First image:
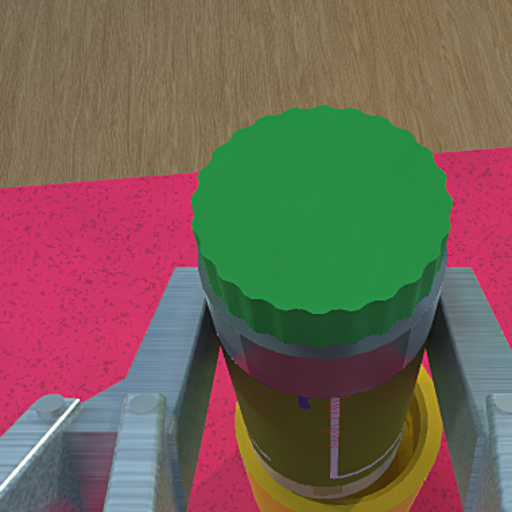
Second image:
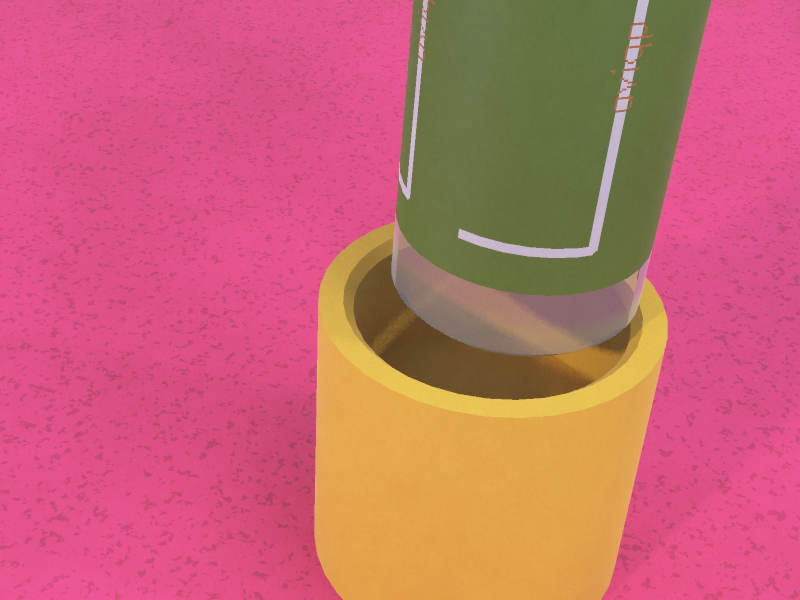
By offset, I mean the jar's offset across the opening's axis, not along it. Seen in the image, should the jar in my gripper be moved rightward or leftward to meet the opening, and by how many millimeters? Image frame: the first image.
Rightward, 4.2 mm

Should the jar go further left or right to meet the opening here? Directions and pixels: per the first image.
right

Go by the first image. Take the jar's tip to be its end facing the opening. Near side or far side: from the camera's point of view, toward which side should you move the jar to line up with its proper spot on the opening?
Far side
